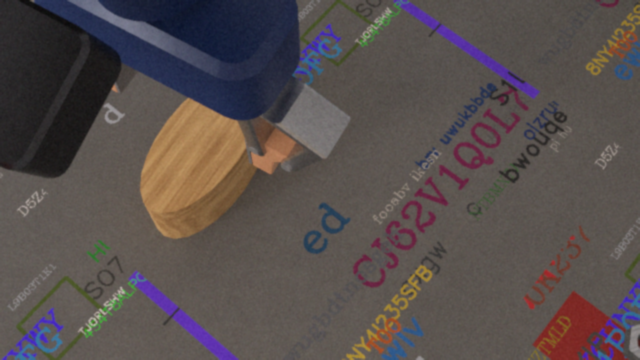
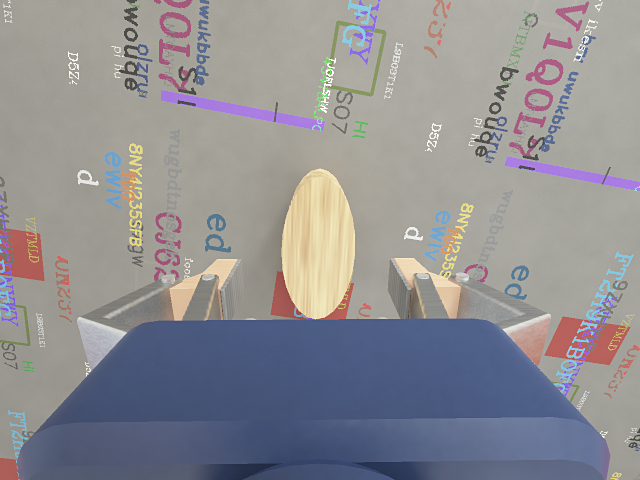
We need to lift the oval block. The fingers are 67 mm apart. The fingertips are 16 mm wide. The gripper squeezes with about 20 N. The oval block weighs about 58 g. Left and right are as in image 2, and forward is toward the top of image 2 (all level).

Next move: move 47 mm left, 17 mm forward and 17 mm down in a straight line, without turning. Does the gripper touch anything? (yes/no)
no
